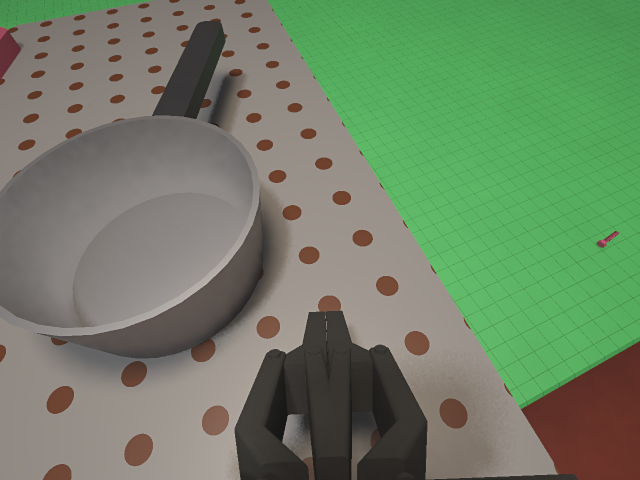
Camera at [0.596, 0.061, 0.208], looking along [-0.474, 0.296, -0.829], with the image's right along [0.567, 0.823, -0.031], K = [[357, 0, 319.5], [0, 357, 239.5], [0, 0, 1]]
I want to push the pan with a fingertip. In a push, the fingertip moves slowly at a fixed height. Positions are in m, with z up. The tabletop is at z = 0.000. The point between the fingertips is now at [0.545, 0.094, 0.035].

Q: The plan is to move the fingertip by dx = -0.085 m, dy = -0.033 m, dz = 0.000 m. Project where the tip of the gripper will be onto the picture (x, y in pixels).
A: [195, 247]

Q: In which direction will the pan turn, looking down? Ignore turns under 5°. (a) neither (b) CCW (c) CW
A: a

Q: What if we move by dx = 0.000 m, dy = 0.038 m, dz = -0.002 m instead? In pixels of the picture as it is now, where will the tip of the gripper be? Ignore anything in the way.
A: [385, 292]

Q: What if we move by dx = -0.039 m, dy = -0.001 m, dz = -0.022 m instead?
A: [288, 292]

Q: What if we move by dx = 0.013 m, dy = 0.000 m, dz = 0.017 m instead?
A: [343, 342]

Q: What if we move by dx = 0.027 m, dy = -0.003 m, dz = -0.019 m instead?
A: [352, 390]

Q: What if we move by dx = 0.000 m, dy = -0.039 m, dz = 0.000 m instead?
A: [257, 378]

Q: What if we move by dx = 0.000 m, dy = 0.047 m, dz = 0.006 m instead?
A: [399, 277]

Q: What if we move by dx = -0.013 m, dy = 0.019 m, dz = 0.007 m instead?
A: [342, 286]
